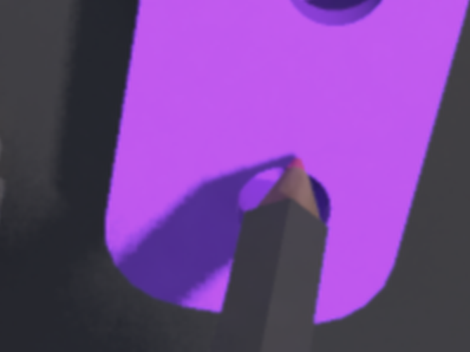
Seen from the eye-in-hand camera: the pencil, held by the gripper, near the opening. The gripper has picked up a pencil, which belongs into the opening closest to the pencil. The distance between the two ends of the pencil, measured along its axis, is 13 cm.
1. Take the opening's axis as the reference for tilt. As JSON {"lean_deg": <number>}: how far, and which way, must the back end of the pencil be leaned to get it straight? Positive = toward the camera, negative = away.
{"lean_deg": -5}

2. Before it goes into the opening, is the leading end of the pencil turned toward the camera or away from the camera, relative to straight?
away

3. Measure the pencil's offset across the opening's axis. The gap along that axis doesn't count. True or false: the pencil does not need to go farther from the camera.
False

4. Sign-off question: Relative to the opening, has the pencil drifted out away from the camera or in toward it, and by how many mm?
In toward the camera, 7.6 mm

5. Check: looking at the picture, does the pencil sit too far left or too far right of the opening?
Too far right

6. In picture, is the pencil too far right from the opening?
Yes

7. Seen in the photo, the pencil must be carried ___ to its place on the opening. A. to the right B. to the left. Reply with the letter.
B

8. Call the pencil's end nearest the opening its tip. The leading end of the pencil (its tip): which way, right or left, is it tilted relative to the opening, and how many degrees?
Right, 5°

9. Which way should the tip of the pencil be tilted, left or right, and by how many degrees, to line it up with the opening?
Left, 5 degrees
